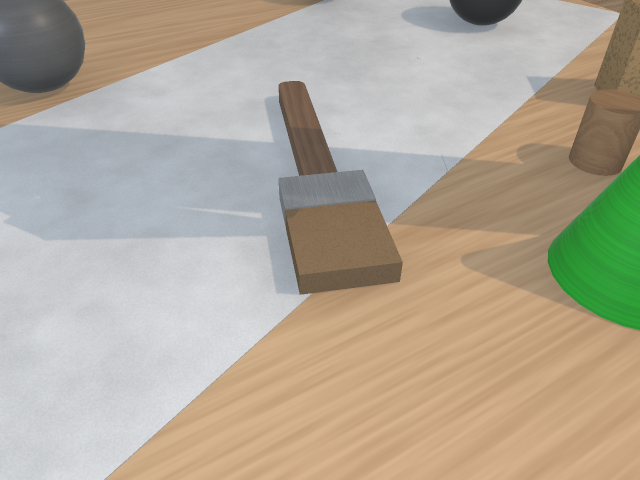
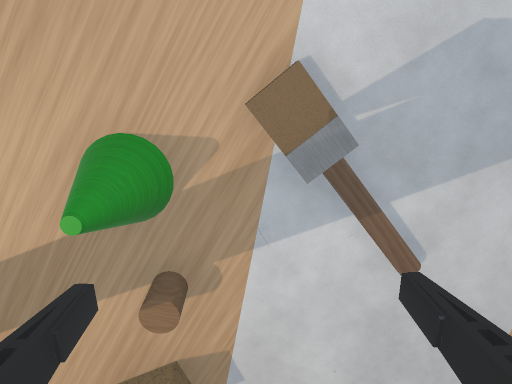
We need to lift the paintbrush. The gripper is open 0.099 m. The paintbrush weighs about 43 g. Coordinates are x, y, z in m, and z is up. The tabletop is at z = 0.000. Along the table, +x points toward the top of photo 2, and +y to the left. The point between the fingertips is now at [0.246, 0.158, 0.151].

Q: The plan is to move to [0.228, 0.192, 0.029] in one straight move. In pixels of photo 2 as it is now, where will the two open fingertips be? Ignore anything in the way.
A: [122, 212] and [269, 207]

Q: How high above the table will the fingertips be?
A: 0.029 m

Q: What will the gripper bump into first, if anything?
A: The plastic cone
